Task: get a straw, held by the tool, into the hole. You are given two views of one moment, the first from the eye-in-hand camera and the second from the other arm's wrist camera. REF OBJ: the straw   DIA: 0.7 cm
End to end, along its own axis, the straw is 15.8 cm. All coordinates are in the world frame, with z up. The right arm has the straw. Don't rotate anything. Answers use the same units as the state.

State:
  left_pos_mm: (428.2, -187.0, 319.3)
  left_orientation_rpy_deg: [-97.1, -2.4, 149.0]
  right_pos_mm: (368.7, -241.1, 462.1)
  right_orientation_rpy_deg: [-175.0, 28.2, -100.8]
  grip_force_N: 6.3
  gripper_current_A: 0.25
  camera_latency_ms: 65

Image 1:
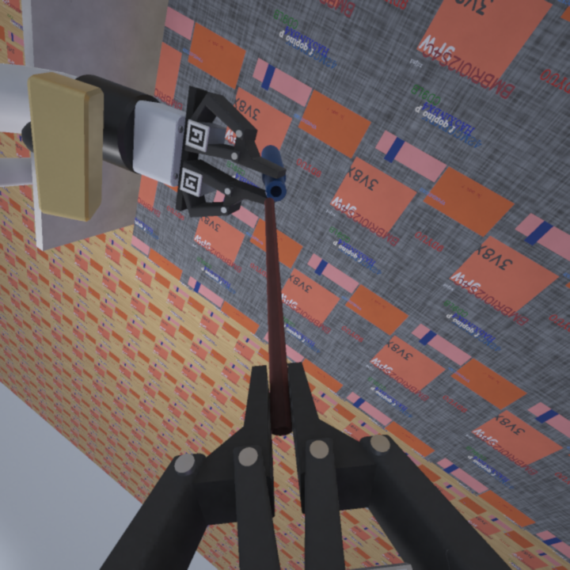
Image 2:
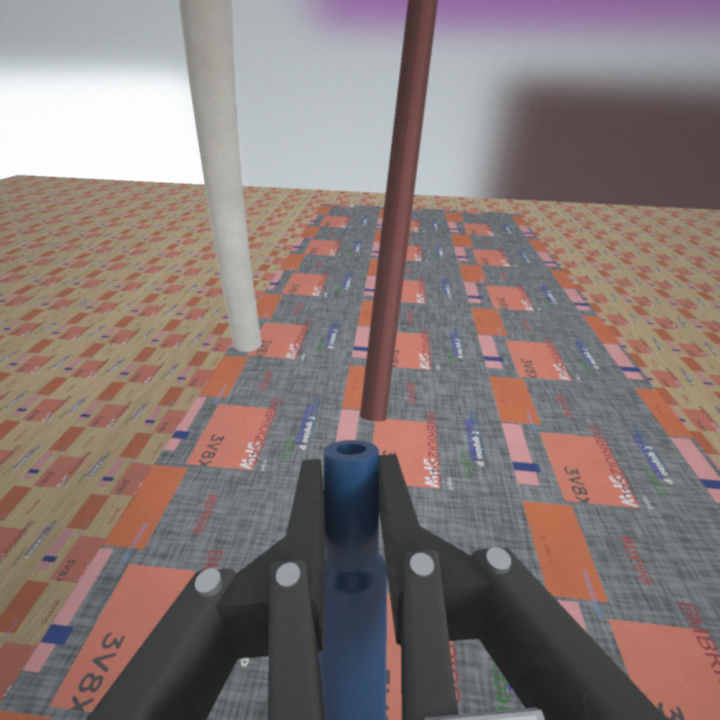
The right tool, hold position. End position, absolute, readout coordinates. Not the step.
(368.7, -241.1, 462.1)

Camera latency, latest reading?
65 ms
